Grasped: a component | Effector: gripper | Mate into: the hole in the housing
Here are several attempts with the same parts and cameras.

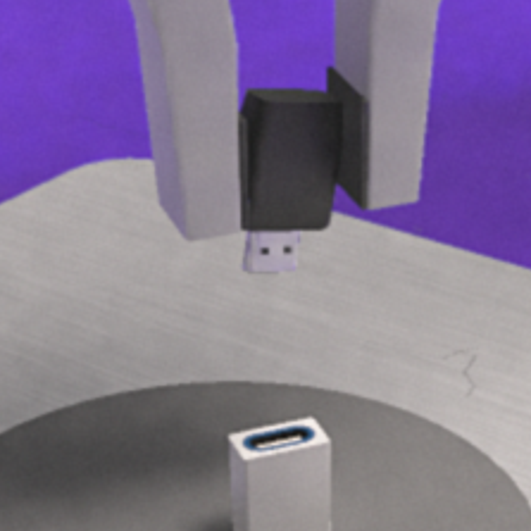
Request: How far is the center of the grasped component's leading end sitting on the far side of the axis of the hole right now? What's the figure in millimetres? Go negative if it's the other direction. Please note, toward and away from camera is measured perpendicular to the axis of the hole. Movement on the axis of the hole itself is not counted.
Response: 11
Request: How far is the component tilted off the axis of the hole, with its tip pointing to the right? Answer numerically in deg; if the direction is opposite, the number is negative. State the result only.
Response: -10
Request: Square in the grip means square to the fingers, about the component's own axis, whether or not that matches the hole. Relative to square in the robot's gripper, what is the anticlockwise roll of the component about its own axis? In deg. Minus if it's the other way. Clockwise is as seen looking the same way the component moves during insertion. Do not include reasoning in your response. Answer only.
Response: 8
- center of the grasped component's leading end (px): (268, 269)

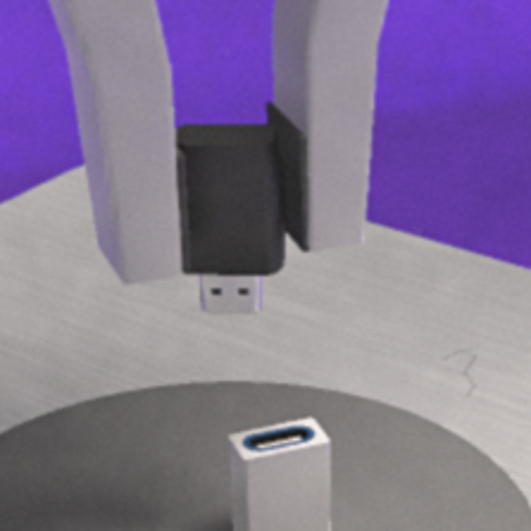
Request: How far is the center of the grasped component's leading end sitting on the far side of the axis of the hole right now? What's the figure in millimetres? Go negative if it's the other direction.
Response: -3
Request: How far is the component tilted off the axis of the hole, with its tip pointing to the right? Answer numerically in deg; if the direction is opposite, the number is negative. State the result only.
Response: 0
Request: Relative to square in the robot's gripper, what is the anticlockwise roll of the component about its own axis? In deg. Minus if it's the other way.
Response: -24
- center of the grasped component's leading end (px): (231, 309)

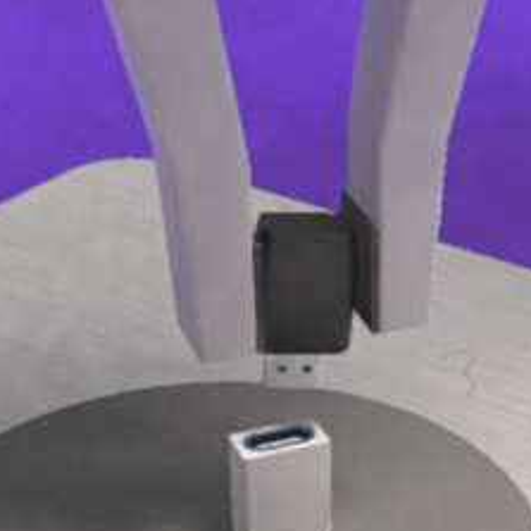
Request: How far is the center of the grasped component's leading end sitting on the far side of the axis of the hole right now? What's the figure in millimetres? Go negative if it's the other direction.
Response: 4
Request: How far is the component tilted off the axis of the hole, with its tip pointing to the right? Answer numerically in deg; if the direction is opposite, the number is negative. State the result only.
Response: -6
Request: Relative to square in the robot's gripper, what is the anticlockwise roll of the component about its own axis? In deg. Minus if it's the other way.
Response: -9
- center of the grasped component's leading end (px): (291, 385)

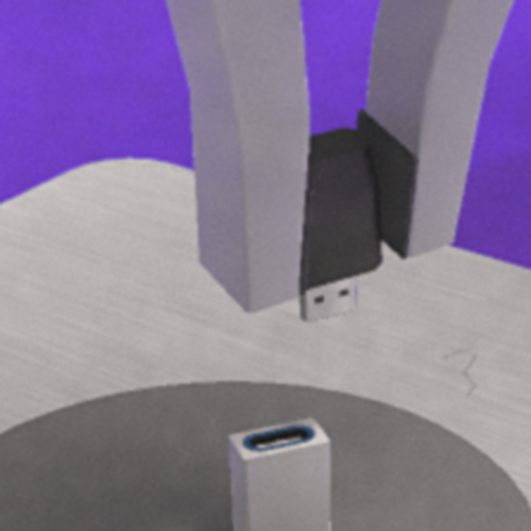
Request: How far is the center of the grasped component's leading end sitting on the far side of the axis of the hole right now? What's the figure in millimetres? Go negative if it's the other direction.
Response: 0
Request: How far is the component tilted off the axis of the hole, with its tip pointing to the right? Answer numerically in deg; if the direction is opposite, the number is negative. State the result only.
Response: 3
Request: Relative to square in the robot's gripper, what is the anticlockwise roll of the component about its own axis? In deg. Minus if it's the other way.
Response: -10
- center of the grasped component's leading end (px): (329, 312)

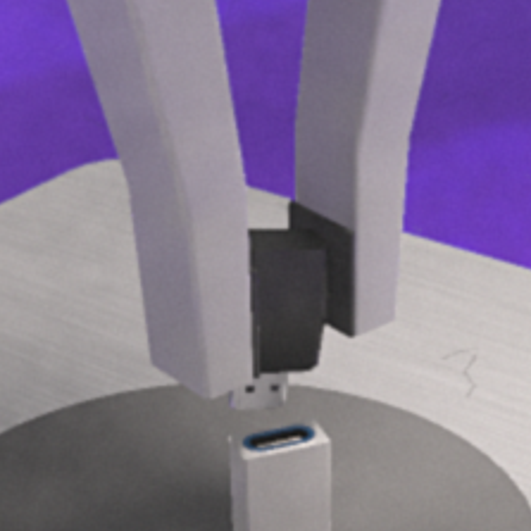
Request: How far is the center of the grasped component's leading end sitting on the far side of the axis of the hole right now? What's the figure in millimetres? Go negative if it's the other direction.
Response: -2
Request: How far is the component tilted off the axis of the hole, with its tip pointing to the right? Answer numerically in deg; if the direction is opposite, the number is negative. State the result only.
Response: -9
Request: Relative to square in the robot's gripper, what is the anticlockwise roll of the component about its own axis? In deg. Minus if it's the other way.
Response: -19
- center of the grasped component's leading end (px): (256, 405)

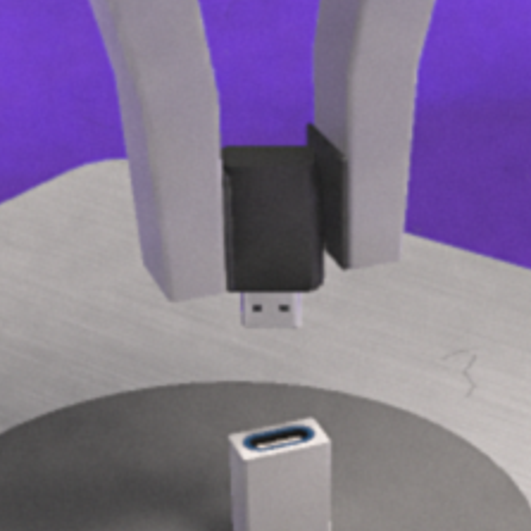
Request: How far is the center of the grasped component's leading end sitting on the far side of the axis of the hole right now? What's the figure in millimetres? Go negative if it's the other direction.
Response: 2
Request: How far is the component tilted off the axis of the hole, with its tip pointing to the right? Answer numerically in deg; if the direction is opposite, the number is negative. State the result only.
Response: 0
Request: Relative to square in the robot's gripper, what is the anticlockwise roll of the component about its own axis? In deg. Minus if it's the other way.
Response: -23
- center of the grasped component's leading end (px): (271, 325)

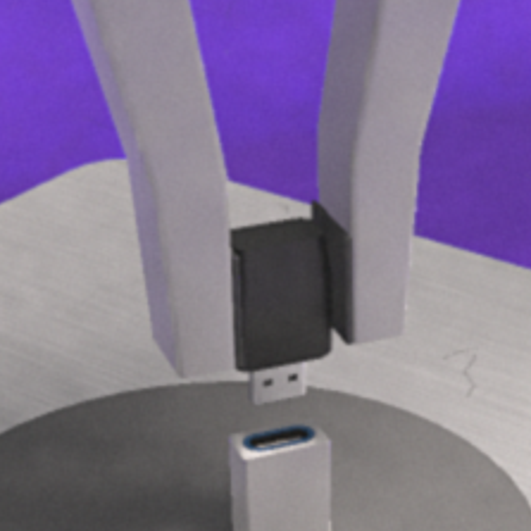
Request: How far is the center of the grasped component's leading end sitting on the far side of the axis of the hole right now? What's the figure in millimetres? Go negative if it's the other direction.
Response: 0
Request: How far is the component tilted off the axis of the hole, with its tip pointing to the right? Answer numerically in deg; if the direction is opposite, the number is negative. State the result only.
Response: 0
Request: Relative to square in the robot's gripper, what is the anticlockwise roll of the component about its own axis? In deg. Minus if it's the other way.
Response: 0
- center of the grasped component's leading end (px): (277, 396)

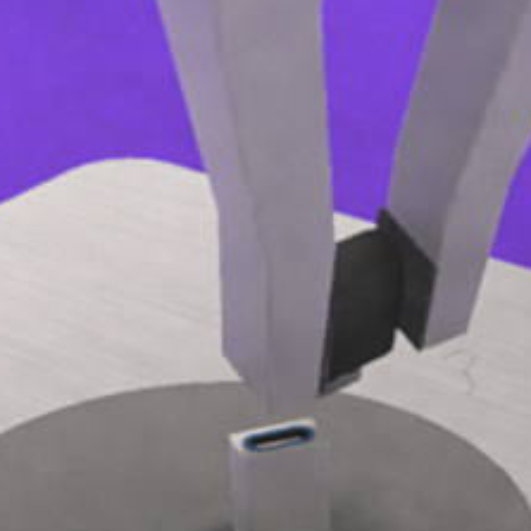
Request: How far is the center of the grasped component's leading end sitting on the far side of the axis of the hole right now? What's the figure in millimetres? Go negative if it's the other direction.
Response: 2
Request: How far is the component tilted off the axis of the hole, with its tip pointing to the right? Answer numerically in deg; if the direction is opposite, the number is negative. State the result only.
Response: -5
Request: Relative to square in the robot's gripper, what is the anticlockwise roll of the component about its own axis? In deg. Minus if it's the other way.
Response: 2
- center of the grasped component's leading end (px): (335, 384)
